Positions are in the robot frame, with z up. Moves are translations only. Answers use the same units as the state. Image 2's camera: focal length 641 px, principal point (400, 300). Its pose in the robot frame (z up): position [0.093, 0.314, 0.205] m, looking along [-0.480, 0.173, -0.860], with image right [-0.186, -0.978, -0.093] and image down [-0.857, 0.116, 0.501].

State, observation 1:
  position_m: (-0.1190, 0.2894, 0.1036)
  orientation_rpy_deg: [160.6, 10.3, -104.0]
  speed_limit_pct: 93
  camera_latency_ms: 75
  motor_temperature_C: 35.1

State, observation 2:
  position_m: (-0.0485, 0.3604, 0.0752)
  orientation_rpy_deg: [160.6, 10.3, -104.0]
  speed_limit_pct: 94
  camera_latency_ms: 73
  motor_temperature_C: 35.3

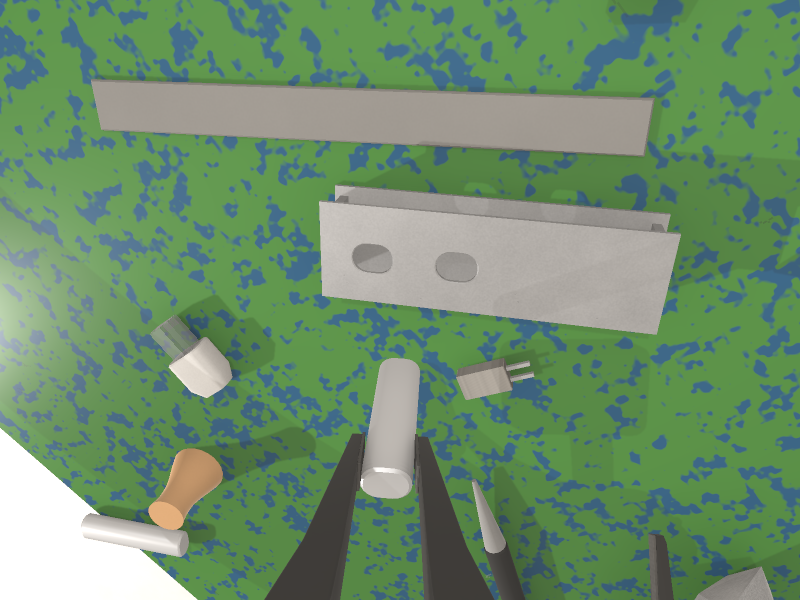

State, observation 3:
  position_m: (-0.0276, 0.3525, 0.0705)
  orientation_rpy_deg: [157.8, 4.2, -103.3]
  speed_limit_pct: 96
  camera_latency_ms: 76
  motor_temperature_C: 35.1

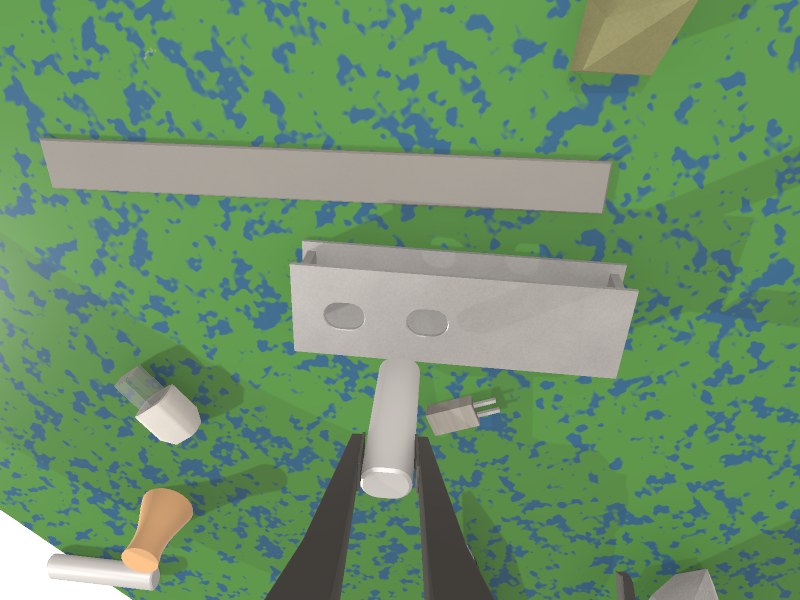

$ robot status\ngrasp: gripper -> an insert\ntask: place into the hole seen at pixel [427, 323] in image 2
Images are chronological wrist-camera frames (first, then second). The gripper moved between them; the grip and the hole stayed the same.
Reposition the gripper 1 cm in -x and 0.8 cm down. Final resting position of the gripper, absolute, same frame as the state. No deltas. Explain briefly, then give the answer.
Now at (-0.0276, 0.3525, 0.0705)
Move by (-0.0100, 0.0000, -0.0080)
x: -0.0276 - 0.0100 = -0.0376
y: 0.3525 + 0.0000 = 0.3525
z: 0.0705 - 0.0080 = 0.0625
Answer: (-0.0376, 0.3525, 0.0625)
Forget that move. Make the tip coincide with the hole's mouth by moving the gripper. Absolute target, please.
(-0.0187, 0.3424, 0.0576)
